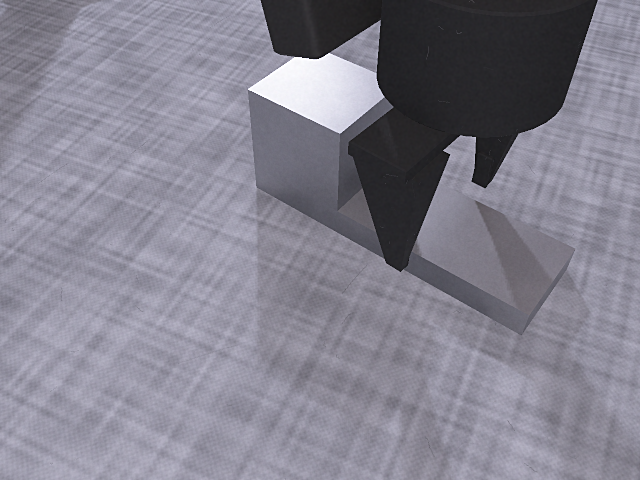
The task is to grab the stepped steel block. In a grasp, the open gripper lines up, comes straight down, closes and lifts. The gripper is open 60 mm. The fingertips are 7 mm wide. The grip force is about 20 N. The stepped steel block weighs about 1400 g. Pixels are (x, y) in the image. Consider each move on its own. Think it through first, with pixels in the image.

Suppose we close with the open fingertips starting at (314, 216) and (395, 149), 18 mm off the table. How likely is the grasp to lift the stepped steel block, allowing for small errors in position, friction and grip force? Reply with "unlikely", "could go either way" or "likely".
Way in: clear.
The fingers overlap it by 40 mm from their tips.
Width at the pads: 44 mm
Once gripped, the pads press on it head-on.
Weight: about 1400 g
Center of mass: (362, 169), 2 mm horizontally from the middle of where it's gripped
The pads can hold that.
Answer: likely

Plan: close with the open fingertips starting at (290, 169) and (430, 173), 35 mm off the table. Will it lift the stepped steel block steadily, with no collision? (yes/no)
Way in: clear.
The fingers overlap it by 22 mm from their tips.
They meet a corner or a slope.
That's too steep for friction to hold.
Answer: no

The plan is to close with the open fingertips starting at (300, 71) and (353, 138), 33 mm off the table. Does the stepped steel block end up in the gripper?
Way in: a finger hits the stepped steel block at (363, 93).
Answer: No

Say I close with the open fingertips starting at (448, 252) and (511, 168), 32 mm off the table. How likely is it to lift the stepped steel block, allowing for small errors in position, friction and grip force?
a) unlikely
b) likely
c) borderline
Way in: clear.
Between the pads: nothing. They close 18 mm short of it.
Answer: a

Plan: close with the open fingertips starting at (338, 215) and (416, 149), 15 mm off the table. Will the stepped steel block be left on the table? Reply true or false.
Way in: clear.
The fingers overlap it by 42 mm from their tips.
Width at the pads: 42 mm
Once gripped, the pads press on it about 20° from head-on.
Weight: about 1400 g
Center of mass: (362, 169), 14 mm horizontally from the middle of where it's gripped
The pads can hold that.
Answer: false
